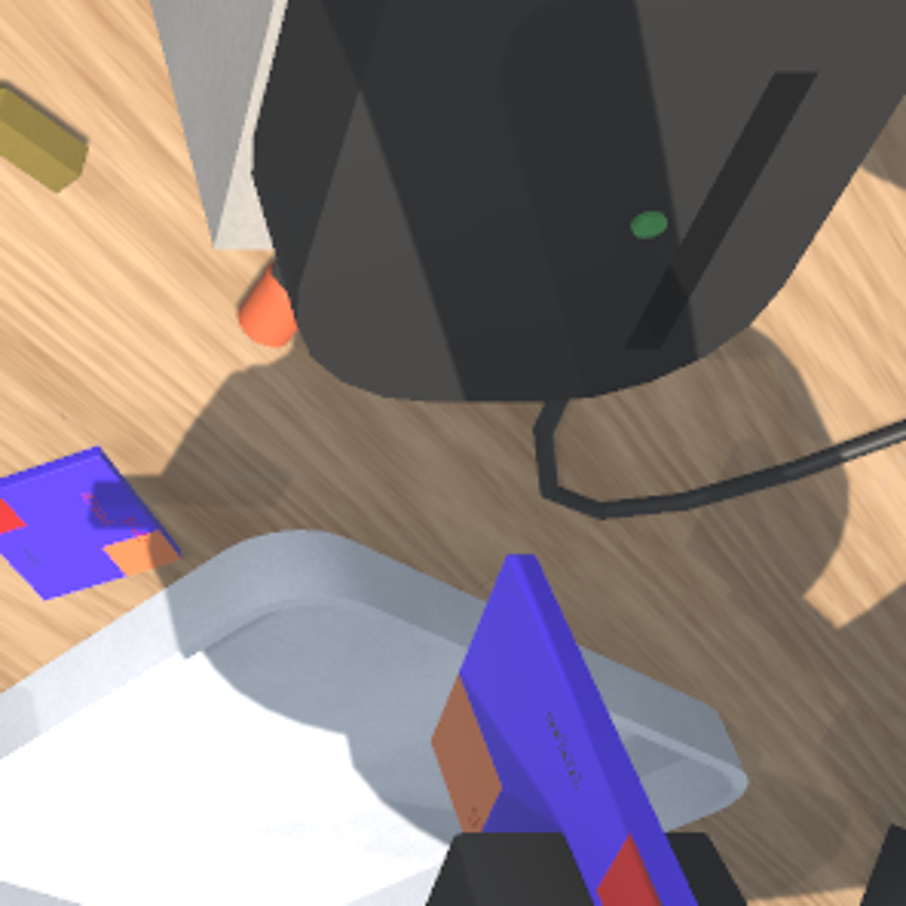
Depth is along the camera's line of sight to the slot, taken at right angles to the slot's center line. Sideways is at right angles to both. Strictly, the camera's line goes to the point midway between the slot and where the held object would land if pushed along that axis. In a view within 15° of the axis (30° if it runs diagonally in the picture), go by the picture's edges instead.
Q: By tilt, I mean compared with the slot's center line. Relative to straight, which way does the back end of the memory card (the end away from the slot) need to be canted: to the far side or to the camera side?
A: Far side
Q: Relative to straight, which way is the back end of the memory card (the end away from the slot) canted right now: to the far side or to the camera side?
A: Camera side
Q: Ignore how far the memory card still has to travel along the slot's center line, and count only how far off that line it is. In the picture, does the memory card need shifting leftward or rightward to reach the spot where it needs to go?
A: It needs shifting rightward.
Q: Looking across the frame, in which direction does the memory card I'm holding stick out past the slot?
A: To the left.
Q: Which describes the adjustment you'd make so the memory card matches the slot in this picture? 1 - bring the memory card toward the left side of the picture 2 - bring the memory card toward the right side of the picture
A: 2
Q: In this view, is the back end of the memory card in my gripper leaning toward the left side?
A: No
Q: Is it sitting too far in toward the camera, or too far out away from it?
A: Too far out away from it
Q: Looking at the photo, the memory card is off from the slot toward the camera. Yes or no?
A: No
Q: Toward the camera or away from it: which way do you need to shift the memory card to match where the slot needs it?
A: Toward
